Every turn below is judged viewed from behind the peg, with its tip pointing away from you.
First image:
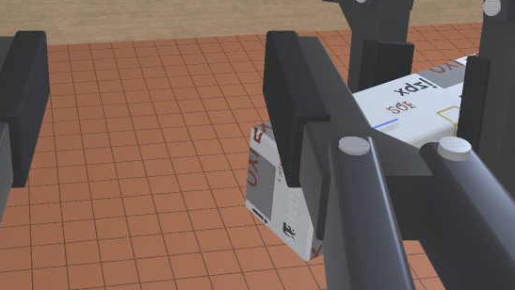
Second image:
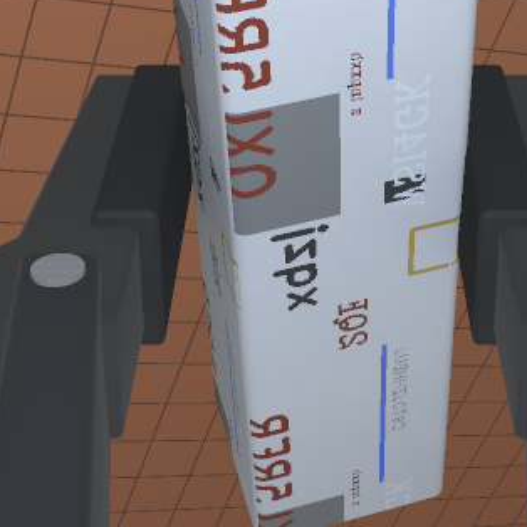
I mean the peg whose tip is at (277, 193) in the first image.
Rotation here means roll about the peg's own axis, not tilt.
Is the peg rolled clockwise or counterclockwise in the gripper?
counterclockwise
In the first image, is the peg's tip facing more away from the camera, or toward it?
toward
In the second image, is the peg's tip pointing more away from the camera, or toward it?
away
